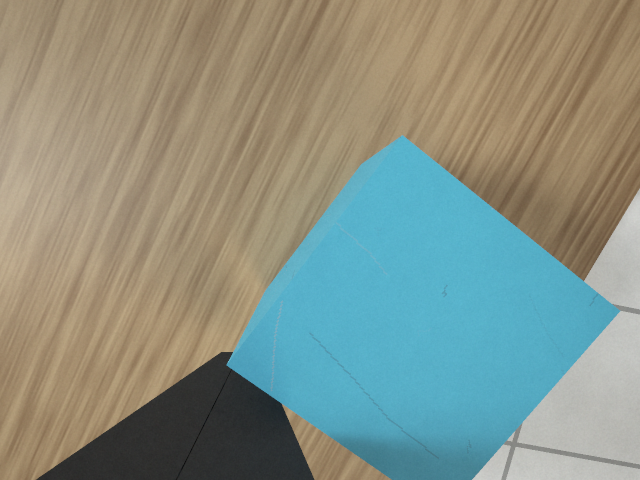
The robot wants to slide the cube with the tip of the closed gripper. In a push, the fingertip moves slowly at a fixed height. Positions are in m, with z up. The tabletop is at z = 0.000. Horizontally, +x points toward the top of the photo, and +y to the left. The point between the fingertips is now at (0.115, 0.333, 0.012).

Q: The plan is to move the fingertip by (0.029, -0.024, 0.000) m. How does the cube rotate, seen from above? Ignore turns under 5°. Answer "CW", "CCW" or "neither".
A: CW
